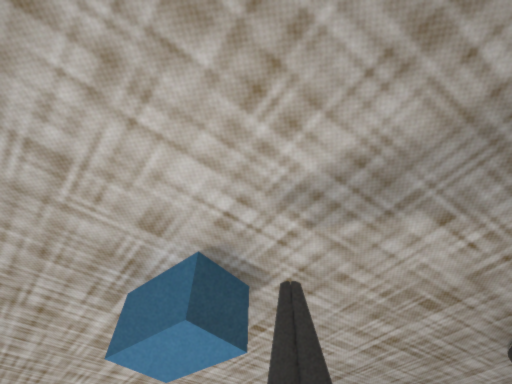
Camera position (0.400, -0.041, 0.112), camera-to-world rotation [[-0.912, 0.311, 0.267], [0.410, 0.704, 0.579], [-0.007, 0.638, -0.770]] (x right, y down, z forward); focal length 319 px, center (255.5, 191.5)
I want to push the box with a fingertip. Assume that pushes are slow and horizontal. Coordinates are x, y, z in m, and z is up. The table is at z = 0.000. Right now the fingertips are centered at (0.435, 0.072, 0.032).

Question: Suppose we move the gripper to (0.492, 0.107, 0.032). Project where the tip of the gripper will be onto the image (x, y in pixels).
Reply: (213, 344)

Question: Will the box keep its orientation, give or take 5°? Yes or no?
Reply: No
